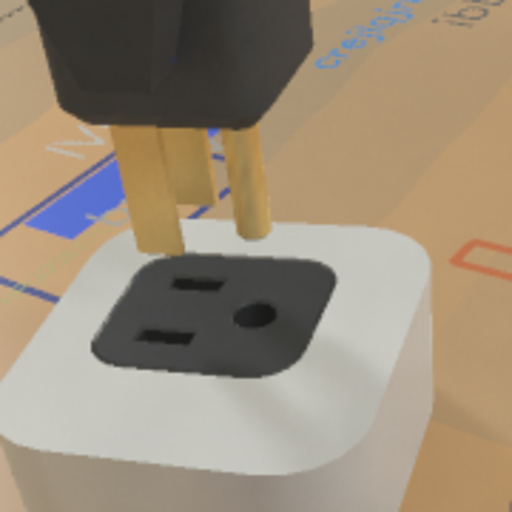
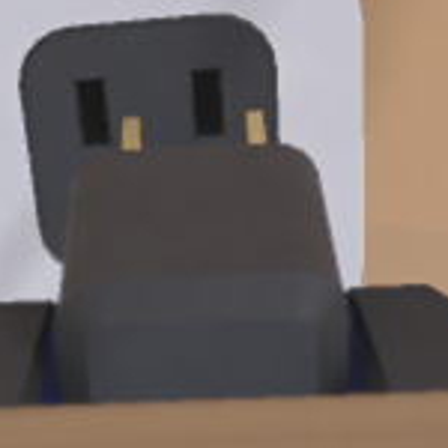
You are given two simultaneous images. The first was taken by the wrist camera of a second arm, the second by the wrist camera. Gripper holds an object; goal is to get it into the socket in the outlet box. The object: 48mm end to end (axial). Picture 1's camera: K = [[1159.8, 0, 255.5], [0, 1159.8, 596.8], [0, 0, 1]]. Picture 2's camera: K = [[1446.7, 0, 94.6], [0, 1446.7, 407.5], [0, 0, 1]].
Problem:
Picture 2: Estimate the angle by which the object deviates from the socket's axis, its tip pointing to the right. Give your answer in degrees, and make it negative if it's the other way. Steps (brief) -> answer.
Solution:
Tip at (194, 186)
30 mm back along its center line: (200, 330)
If it were straight, that would be at (200, 330)
The difference has a component of 0.7 px to the right
At about 11.21 px/mm, that's 0.7 / 11.21 = 0.1 mm
Its back end leans asin(0.1 / 30) = 0° that way
Answer: 0
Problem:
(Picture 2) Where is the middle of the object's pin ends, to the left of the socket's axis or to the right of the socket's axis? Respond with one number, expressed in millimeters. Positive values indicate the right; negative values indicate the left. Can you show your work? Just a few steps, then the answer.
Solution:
Tip at (194, 186), socket at (153, 152)
Gap along the axis ≈ 9.7 mm
Pushed straight in, it lands at (193, 149)
Its miss has a component of 40.2 px to the right
Scale that way ≈ 8.91 px/mm
Offset = 40.2 / 8.91 = 4.5 mm
Answer: +4.5
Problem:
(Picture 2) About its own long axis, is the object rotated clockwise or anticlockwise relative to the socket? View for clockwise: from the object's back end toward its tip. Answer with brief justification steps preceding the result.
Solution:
Across its tip, its midline runs from (128, 189) to (261, 183)
Matched to the socket, that would run from (128, 191) to (261, 181)
So it's rolled about 2° clockwise
Answer: clockwise
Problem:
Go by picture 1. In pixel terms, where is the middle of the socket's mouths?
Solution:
(215, 310)
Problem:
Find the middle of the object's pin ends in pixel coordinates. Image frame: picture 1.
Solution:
(214, 230)
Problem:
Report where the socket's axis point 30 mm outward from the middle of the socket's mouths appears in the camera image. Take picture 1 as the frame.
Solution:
(175, 98)
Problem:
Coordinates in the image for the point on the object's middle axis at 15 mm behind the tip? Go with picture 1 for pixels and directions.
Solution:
(195, 123)
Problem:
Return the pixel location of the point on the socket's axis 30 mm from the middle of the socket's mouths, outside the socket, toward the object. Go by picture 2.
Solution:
(150, 281)
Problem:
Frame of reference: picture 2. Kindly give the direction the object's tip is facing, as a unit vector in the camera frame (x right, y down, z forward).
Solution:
[0.04, -0.56, 0.83]
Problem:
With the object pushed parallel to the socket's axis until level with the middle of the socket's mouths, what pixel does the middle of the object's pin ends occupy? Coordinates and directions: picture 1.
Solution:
(225, 292)
